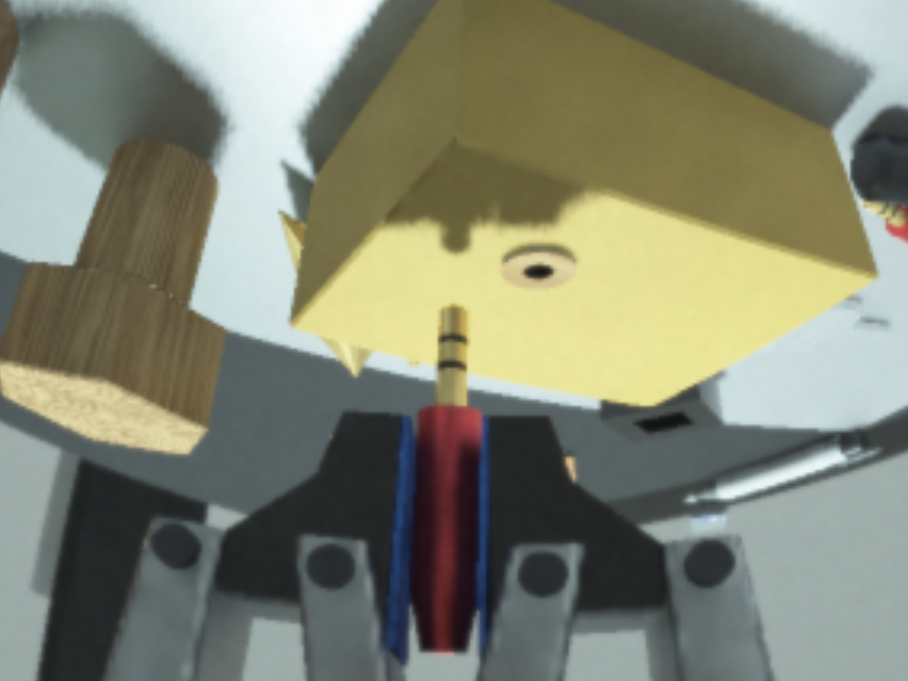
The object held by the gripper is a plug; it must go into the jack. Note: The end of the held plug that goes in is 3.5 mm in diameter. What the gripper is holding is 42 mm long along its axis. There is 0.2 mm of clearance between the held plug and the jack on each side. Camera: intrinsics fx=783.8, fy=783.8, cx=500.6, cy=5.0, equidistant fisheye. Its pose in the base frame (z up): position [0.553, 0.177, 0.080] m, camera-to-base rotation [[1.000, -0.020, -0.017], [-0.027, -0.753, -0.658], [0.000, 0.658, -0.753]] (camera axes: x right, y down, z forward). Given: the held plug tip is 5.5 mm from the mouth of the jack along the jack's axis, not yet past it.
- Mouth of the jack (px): [538, 271]
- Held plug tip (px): [454, 308]
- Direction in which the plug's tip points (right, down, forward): [0.00, -0.66, 0.75]
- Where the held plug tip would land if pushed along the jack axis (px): [455, 269]
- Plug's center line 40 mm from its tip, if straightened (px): [443, 639]
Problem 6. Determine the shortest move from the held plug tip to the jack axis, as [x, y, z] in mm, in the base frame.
[10.4, -0.7, 0.0]
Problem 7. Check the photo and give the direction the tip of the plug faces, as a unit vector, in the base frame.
[0.00, 0.00, -1.00]
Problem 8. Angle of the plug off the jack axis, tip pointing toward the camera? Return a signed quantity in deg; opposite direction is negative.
0
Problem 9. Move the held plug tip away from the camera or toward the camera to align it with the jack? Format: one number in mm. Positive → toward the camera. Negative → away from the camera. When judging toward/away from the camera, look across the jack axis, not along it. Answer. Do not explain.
-0.4
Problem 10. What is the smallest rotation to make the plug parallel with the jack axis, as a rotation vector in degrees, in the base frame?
[0, 0, 0]
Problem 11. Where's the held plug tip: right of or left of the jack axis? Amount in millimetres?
Left, 10.4 mm
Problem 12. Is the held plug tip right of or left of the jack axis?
Left
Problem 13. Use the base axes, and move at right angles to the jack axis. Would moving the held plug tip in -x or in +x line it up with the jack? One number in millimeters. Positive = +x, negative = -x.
10.4
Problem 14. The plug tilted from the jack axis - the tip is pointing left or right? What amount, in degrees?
0°
